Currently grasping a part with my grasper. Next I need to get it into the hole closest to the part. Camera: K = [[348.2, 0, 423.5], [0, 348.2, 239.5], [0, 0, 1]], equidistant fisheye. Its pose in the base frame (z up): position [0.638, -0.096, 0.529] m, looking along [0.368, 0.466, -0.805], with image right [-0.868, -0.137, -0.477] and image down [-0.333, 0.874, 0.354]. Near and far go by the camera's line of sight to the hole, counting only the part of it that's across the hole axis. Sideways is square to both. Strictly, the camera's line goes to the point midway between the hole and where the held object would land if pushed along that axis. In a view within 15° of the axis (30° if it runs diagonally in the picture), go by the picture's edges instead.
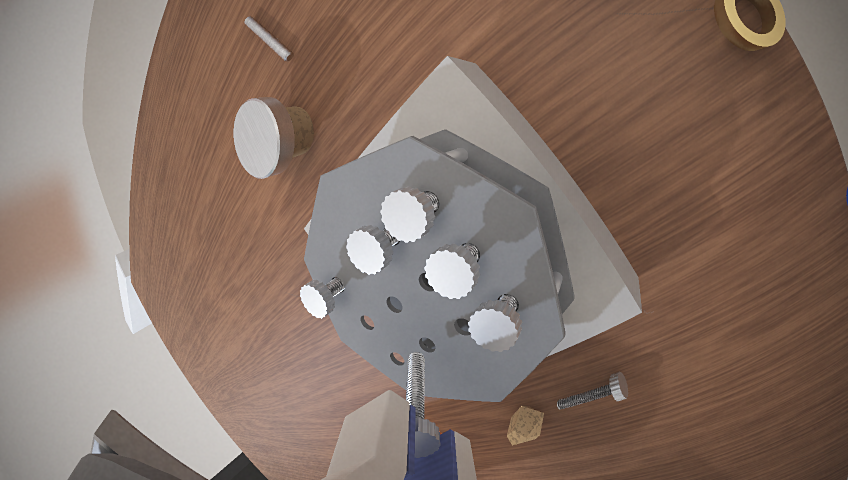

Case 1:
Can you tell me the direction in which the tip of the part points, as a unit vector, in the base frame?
[0.47, 0.09, -0.88]
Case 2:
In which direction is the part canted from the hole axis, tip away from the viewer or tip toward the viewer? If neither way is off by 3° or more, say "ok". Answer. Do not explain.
away
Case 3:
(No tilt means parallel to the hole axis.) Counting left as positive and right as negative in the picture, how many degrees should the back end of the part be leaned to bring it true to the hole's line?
24°
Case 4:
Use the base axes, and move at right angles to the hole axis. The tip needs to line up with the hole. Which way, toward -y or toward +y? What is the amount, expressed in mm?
0 mm
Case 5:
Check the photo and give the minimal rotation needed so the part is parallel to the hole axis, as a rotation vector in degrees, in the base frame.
[-5, 28, 0]
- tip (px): x=416, y=357
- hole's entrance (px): x=427, y=345
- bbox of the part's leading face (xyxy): [408, 351, 424, 363]
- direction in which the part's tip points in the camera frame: [0.00, -0.39, 0.92]
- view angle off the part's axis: 42°
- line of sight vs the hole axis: 48°
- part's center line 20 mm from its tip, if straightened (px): x=385, y=393
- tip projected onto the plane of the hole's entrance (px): x=426, y=344
